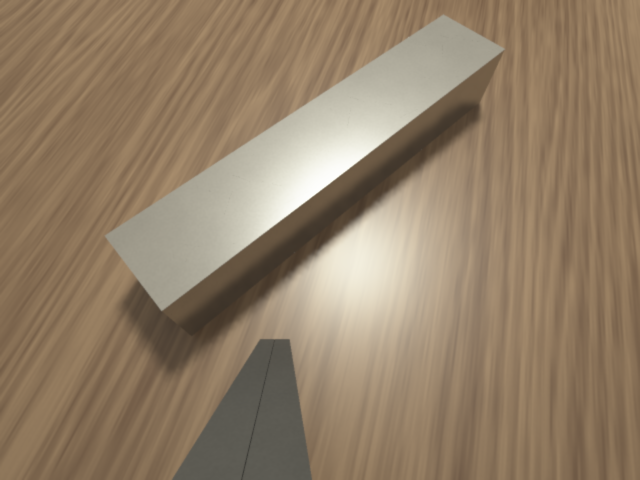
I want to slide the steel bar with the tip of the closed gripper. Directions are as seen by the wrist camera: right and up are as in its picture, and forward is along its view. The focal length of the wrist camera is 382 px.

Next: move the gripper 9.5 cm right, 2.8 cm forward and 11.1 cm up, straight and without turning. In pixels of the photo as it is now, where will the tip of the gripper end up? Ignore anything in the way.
(519, 54)

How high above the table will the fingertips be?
3.5 cm

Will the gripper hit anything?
No.

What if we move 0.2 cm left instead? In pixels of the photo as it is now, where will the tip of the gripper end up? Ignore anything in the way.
(268, 347)

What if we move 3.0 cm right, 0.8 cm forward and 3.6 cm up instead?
(362, 238)
